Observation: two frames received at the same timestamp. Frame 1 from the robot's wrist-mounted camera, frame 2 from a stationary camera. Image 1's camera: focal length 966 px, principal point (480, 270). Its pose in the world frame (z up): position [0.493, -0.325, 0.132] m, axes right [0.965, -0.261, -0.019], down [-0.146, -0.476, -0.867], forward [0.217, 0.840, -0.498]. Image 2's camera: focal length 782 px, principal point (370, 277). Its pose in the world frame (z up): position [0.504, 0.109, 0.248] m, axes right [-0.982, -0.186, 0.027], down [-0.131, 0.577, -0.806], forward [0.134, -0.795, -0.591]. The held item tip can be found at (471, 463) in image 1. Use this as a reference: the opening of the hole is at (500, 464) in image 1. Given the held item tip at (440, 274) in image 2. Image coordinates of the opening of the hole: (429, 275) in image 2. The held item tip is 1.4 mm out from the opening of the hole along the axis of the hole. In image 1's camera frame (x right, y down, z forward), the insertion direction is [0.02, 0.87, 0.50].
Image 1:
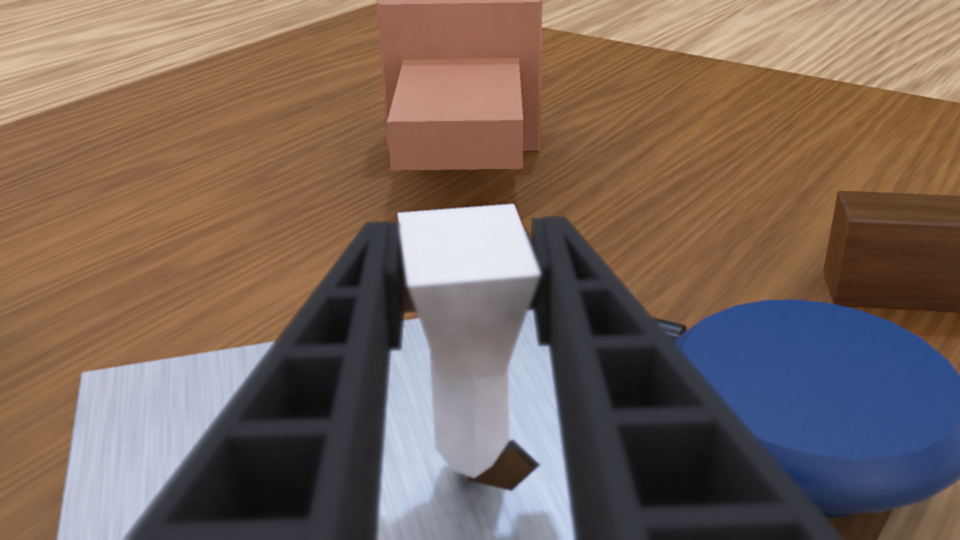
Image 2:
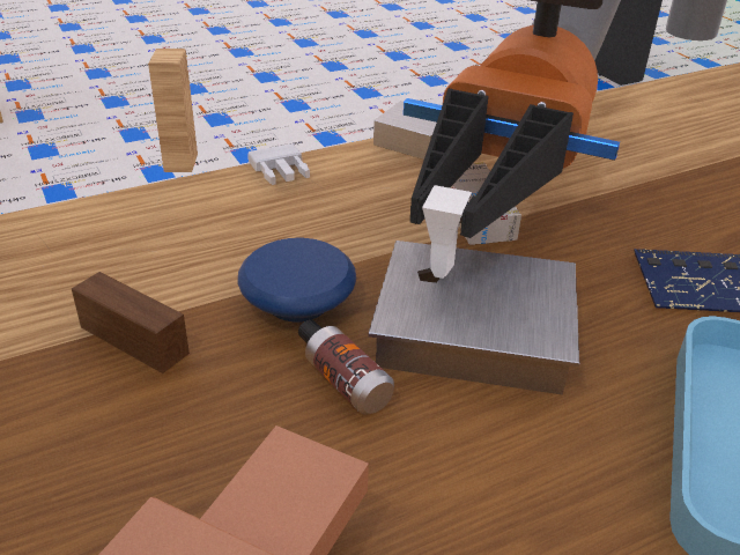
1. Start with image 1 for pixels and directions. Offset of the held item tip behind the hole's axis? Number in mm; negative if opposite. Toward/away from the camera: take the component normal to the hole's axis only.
-1
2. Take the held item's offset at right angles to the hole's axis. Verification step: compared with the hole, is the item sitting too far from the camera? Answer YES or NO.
NO
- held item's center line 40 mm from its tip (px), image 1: (465, 255)
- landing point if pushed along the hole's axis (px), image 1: (471, 470)
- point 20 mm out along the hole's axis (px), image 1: (499, 367)
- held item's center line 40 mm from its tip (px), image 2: (447, 203)
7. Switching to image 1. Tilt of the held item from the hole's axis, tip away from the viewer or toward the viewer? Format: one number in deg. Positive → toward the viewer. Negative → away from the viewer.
0
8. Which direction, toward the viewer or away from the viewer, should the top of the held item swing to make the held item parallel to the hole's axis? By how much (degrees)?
0°
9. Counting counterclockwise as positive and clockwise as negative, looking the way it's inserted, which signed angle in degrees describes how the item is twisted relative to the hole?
-7°
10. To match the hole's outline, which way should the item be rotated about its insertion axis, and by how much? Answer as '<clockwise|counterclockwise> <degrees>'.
counterclockwise 7
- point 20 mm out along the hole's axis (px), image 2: (432, 241)
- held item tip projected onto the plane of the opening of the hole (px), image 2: (439, 276)
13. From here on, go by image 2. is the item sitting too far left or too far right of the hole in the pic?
too far right
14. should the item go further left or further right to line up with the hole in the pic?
further left
